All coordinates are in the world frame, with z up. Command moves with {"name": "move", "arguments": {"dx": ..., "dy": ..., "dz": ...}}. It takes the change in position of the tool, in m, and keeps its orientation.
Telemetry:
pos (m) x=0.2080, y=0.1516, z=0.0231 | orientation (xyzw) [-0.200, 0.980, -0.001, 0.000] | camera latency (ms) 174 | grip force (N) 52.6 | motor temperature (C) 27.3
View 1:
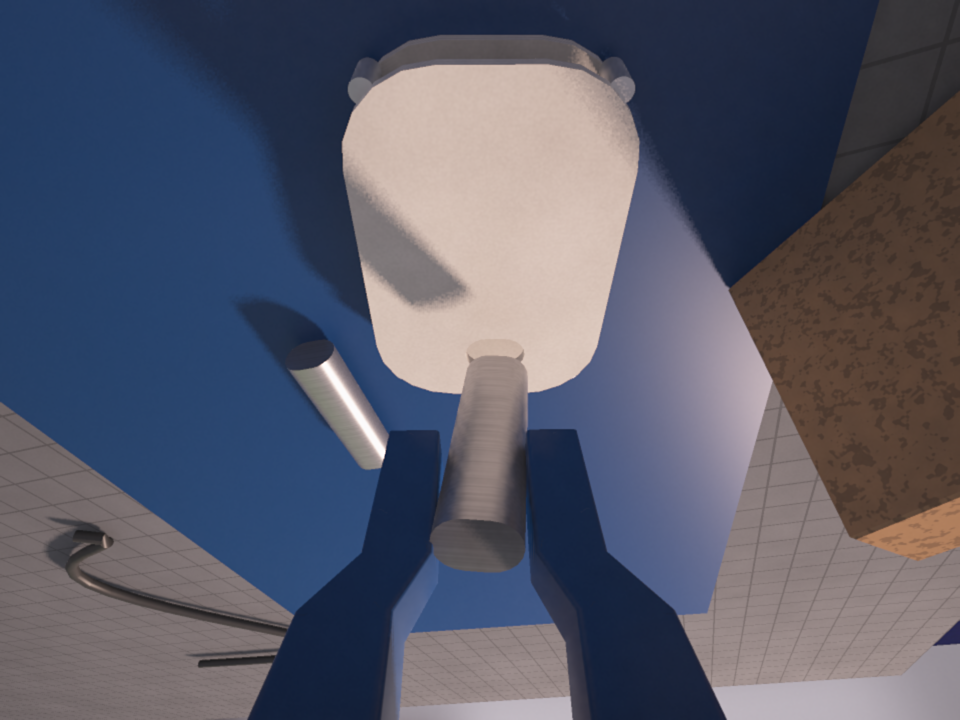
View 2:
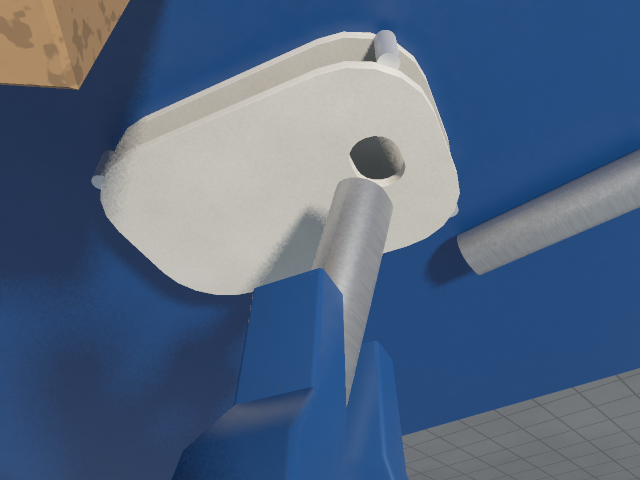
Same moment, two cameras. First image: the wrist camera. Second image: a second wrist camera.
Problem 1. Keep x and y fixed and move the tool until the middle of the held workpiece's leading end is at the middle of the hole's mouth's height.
{"name": "move", "arguments": {"dx": 0.0000, "dy": 0.0000, "dz": -0.0112}}

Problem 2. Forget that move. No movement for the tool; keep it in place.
{"name": "move", "arguments": {"dx": 0.0000, "dy": 0.0000, "dz": 0.0000}}
